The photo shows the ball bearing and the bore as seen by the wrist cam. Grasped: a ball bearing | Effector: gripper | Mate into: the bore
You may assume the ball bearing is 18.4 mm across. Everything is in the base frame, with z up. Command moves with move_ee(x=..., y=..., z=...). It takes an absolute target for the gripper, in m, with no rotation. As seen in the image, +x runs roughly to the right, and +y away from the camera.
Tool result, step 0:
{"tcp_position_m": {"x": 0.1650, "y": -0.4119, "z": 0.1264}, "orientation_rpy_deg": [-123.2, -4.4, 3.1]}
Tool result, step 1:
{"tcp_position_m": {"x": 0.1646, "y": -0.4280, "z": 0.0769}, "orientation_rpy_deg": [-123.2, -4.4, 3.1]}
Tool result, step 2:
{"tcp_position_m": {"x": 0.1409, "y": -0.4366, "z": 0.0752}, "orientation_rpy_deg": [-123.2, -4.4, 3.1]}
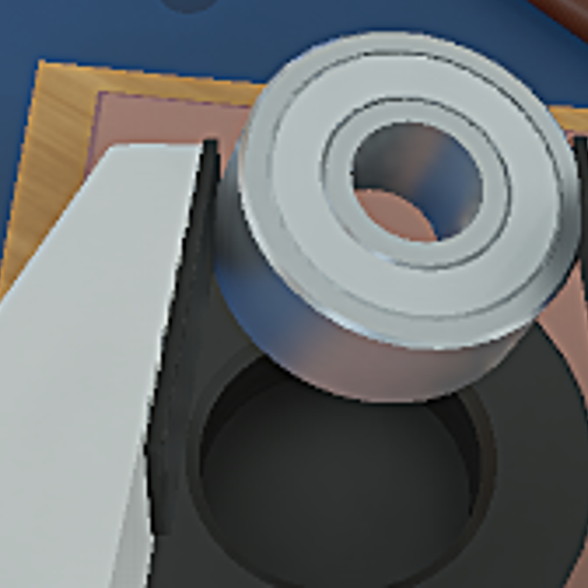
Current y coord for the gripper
-0.4366 m

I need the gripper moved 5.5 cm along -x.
move_ee(x=0.0859, y=-0.4366, z=0.0752)

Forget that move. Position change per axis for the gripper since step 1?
{"x": -0.0237, "y": -0.0086, "z": -0.0017}
